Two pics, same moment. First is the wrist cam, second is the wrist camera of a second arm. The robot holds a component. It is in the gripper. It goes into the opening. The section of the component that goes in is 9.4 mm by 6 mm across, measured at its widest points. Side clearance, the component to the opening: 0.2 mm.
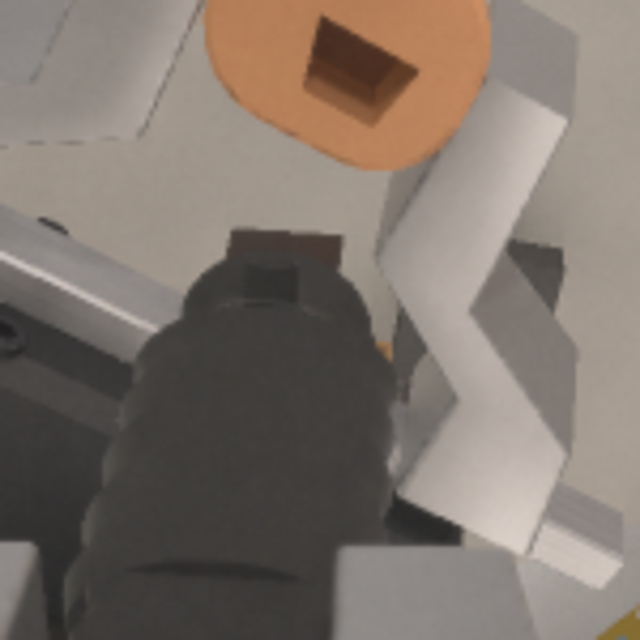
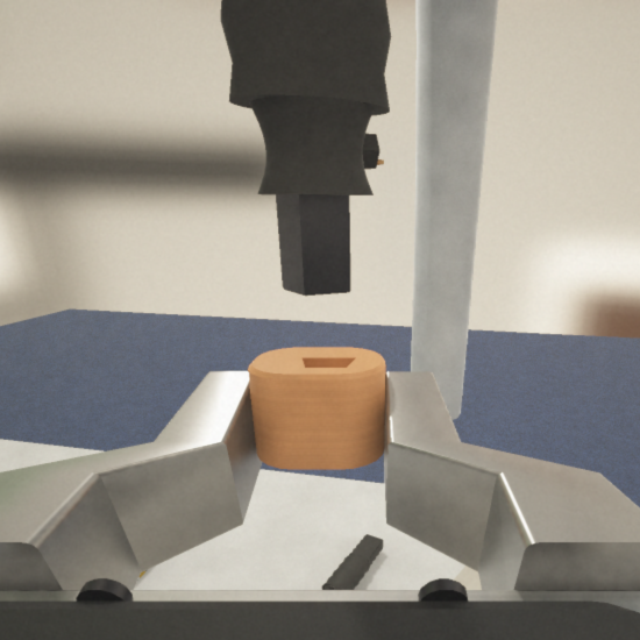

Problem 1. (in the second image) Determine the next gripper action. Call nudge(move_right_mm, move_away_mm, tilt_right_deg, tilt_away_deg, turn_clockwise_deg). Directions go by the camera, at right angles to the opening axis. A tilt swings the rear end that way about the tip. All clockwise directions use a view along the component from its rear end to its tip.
nudge(0.6, 12.7, 0, 2, 25)
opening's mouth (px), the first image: (354, 76)
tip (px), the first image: (287, 263)
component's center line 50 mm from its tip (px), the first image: (226, 594)
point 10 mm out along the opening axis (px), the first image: (350, 110)
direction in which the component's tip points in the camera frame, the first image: [0.03, -0.62, 0.78]
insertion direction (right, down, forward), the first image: [0.02, -0.59, 0.81]
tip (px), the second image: (320, 291)
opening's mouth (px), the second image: (327, 362)
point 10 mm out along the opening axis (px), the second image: (325, 305)
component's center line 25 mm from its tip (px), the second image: (311, 73)
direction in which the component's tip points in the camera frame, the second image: [0.00, 0.91, 0.42]
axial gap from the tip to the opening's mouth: 14 mm
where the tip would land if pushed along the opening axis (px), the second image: (324, 385)
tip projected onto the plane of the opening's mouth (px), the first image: (297, 206)
